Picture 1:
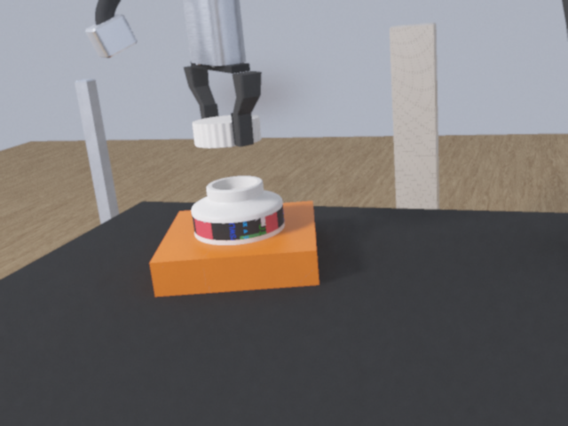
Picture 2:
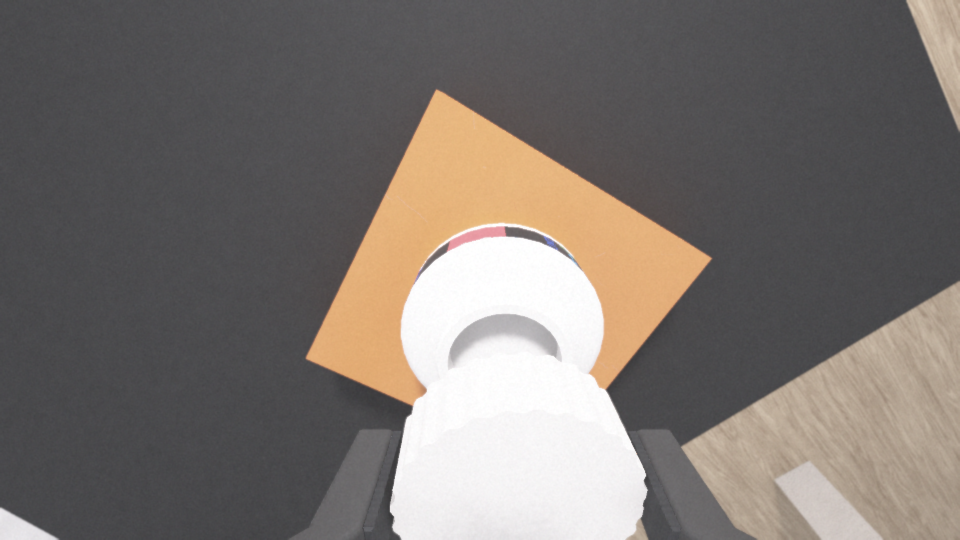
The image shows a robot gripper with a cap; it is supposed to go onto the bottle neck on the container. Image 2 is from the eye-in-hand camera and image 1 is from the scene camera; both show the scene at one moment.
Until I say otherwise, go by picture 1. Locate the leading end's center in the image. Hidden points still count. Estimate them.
(228, 141)

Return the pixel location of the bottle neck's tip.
(234, 183)

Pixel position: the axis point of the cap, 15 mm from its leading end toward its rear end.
(226, 124)

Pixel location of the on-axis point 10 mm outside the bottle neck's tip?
(233, 172)

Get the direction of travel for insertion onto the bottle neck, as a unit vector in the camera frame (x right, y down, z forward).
[0.09, 0.95, 0.30]

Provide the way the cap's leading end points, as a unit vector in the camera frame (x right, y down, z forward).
[0.08, 0.96, 0.25]

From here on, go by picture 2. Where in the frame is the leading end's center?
(511, 442)

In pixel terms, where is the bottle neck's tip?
(504, 364)

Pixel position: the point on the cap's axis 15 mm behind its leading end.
(518, 492)

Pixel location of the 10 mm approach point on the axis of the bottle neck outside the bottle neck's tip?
(506, 382)

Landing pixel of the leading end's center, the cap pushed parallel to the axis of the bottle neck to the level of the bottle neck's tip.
(505, 361)

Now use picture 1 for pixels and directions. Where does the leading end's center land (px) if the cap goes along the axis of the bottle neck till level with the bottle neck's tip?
(233, 183)

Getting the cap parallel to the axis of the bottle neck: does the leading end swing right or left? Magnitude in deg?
right, 1 deg

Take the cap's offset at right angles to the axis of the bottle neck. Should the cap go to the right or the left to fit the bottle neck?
It should go to the right.

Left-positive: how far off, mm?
1 mm

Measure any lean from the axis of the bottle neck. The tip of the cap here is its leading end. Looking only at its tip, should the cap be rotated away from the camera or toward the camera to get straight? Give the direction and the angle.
Away from the camera, 3°

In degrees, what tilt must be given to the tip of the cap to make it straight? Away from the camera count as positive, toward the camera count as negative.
+3°

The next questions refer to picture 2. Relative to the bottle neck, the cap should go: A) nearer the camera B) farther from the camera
B

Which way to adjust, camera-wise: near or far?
Far.

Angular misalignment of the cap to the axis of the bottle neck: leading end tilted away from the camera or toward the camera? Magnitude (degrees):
toward, 2 deg

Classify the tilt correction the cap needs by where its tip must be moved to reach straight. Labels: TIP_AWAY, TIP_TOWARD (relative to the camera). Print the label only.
TIP_AWAY
